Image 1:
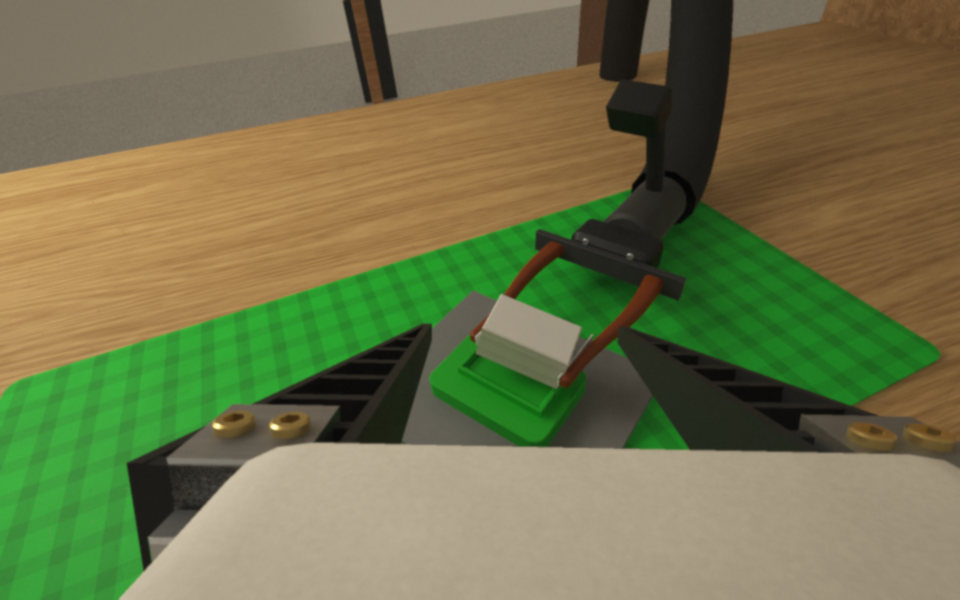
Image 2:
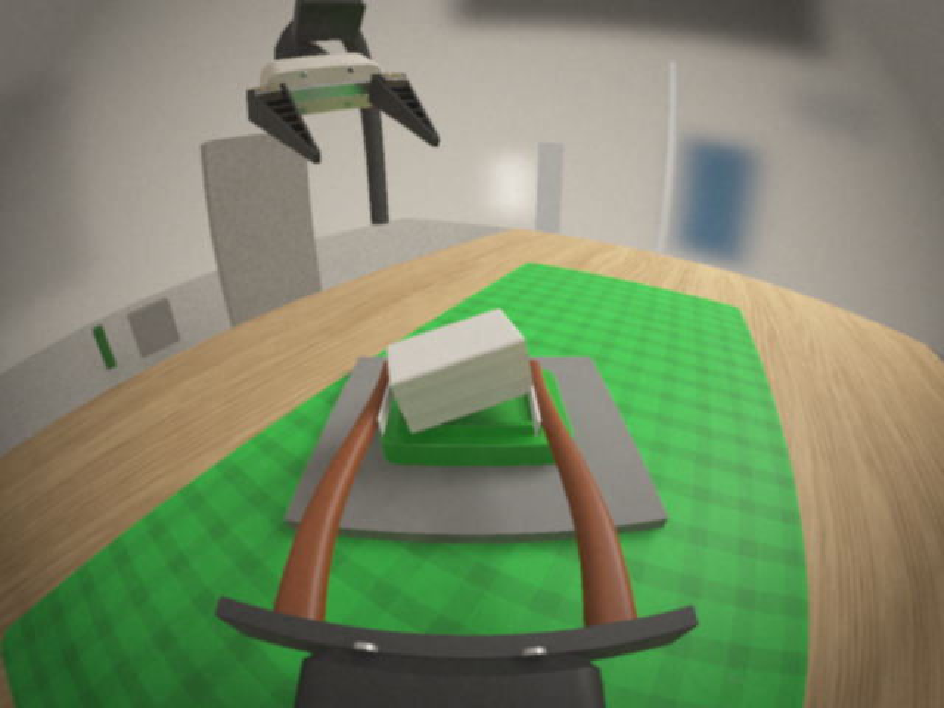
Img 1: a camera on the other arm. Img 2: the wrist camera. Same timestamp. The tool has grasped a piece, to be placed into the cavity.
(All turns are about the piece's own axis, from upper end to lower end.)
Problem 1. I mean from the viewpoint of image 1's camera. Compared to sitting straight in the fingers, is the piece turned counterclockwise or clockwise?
counterclockwise

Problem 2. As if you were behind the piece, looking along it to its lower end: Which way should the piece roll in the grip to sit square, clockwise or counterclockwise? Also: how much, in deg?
clockwise, 14°

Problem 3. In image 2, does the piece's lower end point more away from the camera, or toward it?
away

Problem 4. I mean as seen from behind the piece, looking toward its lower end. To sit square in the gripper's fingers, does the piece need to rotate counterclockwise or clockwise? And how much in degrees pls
clockwise, 14°

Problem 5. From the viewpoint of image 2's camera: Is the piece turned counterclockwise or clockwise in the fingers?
counterclockwise
